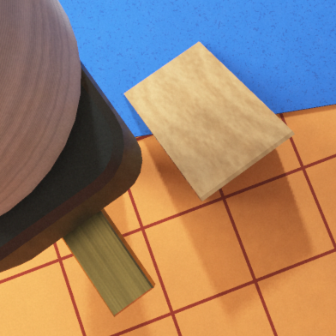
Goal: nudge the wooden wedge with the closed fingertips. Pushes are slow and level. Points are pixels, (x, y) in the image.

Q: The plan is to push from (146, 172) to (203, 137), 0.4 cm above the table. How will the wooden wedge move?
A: It slides along with almost no turn.

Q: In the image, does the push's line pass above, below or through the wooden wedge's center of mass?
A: Through it

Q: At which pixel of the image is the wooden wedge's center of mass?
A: (212, 131)
